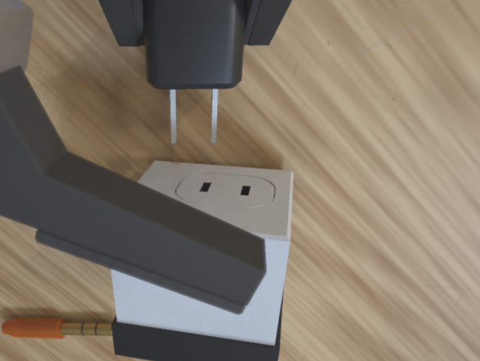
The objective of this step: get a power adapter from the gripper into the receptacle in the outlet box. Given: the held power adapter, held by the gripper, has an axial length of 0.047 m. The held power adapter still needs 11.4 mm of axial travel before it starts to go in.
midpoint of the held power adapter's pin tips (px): (193, 140)
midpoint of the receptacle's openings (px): (225, 188)
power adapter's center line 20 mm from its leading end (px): (193, 74)
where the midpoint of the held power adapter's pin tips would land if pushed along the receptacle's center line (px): (193, 174)
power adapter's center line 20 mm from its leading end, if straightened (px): (193, 74)

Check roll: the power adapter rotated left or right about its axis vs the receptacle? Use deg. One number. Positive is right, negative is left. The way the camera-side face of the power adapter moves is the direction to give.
12.7

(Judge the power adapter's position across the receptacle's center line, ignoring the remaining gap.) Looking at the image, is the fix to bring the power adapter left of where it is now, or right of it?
The fix is to bring it right.

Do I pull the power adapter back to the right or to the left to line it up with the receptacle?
right

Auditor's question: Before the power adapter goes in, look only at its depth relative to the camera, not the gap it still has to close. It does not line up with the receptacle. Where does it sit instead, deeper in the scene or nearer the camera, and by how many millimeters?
Deeper in the scene, 11.7 mm

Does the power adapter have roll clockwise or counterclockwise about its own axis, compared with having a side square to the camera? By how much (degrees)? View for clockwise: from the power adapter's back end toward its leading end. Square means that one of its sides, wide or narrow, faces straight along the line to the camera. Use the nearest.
1.0° counterclockwise

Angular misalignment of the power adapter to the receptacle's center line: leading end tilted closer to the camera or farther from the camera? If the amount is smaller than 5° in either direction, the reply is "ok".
ok
